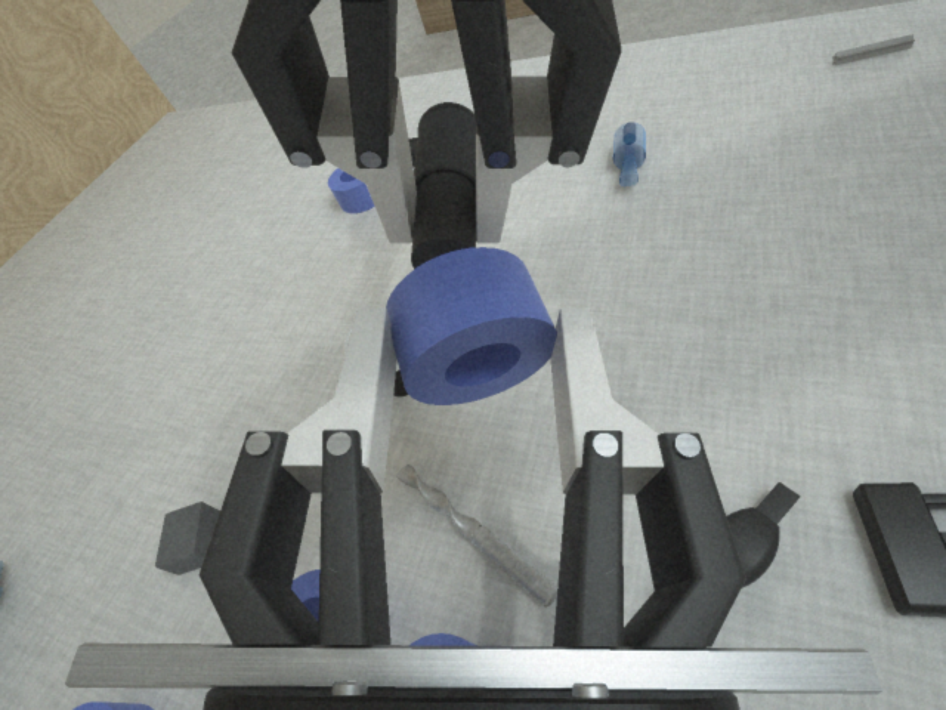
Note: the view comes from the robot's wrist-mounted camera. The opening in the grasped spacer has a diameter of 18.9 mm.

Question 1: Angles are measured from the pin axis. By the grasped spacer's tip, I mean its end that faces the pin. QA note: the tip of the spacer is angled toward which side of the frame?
Left
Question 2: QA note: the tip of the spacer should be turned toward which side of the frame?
Right
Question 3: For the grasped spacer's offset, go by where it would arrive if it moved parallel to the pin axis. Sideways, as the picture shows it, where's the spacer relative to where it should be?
Too far right
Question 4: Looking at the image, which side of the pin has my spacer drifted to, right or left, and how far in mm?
Right, 4 mm
